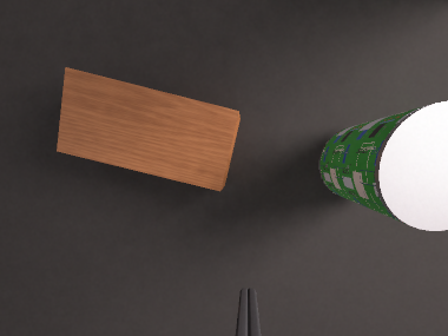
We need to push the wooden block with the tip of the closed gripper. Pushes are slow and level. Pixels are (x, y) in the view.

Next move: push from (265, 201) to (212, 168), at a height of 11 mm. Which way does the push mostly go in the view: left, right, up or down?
left

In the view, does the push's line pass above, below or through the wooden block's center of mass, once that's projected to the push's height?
Through it

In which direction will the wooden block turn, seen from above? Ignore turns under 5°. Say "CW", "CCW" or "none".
none
